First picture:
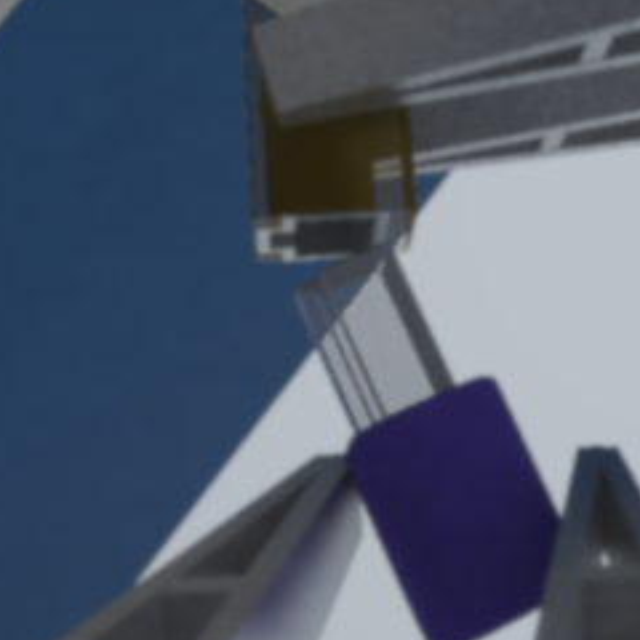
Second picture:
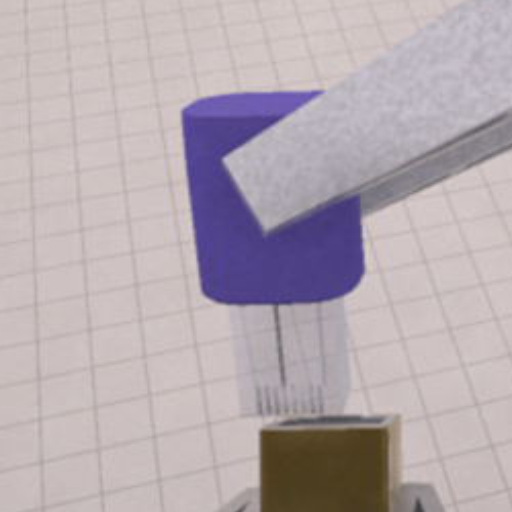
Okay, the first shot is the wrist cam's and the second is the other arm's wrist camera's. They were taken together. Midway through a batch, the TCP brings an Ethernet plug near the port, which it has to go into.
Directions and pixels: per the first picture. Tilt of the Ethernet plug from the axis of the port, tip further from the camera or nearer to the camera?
nearer
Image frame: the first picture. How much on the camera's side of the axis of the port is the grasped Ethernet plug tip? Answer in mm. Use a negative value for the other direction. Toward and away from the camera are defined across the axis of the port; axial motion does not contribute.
-4.0
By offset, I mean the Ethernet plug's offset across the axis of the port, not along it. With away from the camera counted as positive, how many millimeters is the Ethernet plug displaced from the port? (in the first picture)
4.0 mm
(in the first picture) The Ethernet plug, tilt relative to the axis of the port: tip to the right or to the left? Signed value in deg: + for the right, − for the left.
-20
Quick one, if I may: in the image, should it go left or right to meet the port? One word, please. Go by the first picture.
left
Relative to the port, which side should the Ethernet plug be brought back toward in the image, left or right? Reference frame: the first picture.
Left
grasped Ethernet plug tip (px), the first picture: [350, 269]
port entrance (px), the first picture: [334, 237]
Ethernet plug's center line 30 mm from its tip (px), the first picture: [484, 563]
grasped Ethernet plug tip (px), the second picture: [297, 405]
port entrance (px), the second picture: [333, 421]
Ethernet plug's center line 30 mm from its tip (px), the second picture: [272, 153]
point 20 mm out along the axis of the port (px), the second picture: [330, 251]
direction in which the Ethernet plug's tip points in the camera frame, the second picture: [0.03, 0.95, 0.30]
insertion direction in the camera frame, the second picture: [0.02, 1.00, -0.04]
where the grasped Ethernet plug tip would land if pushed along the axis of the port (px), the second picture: [297, 423]
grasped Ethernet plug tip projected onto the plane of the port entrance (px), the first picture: [349, 247]
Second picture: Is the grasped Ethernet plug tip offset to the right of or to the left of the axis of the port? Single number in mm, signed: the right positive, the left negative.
-4.1
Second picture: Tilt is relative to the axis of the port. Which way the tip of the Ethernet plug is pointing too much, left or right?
It points too much to the right.
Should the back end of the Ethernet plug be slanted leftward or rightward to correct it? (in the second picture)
It should be slanted rightward.
